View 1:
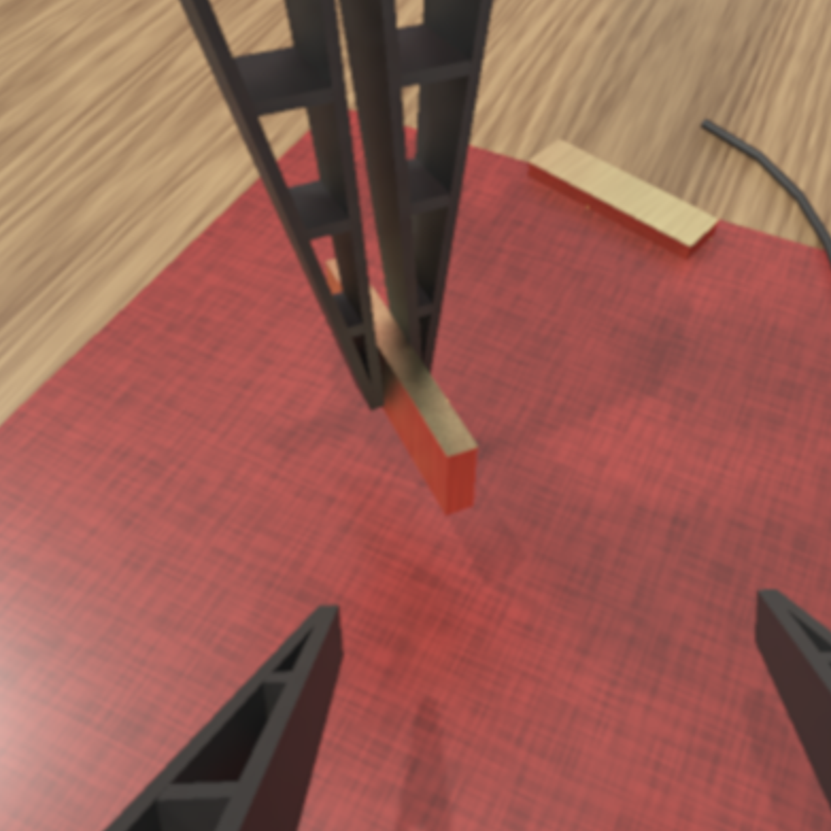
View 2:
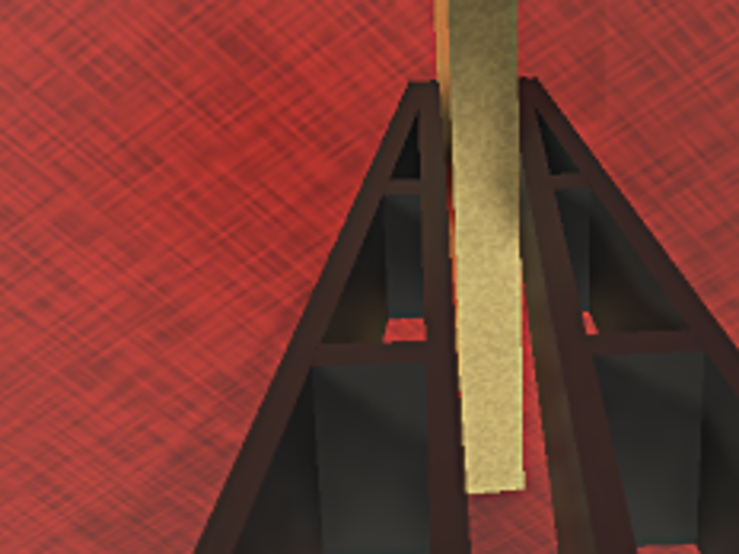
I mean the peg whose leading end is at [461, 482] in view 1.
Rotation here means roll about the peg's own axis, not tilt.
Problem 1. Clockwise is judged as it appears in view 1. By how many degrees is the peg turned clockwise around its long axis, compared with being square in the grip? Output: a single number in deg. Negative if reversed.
3
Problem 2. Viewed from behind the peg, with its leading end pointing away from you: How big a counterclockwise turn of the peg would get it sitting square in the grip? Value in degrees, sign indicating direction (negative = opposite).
-3
